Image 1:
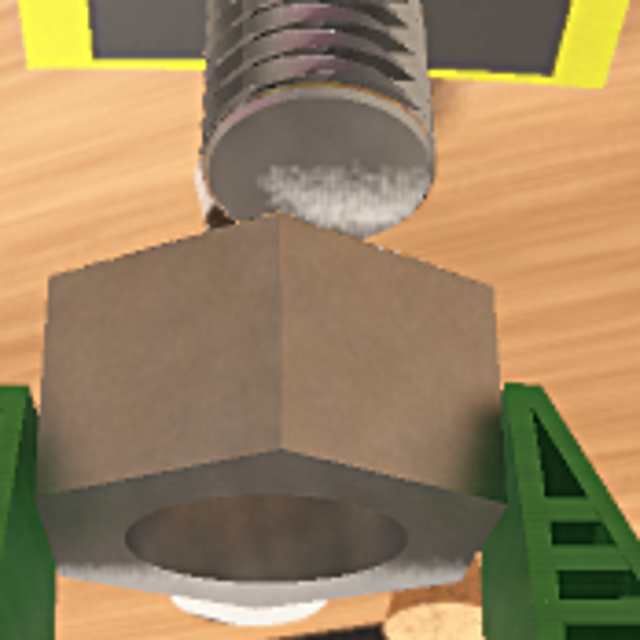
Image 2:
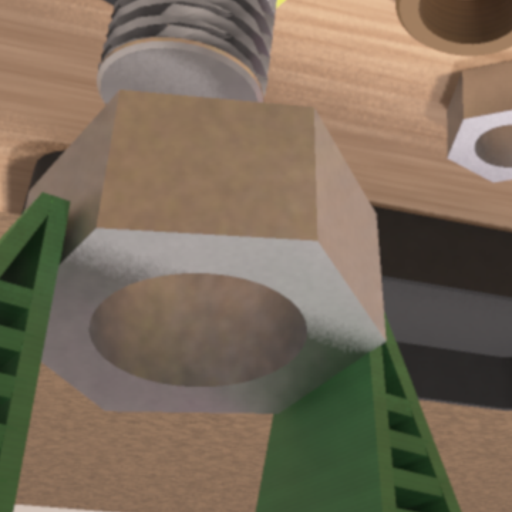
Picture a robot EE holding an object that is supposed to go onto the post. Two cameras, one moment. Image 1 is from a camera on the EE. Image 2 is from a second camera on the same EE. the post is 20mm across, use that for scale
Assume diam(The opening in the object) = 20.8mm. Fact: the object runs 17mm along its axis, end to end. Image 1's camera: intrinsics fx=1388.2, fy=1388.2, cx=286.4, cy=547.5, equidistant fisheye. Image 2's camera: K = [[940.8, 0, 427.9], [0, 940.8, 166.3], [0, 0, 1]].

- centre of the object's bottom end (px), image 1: [266, 334]
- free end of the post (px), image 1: [319, 175]
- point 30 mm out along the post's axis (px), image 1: [324, 496]
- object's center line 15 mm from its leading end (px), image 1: [266, 517]
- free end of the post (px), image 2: [180, 99]
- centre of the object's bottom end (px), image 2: [210, 200]
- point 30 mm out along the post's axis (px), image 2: [136, 335]
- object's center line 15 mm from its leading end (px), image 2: [201, 317]
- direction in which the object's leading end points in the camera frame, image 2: [-0.10, -0.75, 0.66]
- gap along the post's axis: 13.9 mm
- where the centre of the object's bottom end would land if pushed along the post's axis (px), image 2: [225, 100]
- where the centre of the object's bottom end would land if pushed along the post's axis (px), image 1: [267, 200]
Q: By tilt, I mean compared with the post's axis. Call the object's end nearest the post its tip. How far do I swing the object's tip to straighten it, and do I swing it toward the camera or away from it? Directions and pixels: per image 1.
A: 9°, away from the camera
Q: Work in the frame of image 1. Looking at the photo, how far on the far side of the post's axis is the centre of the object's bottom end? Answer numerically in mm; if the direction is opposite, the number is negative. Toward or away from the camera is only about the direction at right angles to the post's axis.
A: +3.0
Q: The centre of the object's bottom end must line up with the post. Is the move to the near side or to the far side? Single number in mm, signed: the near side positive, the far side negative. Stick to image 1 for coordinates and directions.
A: +3.0
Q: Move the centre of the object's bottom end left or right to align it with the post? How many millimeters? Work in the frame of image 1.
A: right, 4.2 mm
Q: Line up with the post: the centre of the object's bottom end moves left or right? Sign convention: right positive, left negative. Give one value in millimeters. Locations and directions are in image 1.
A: +4.2
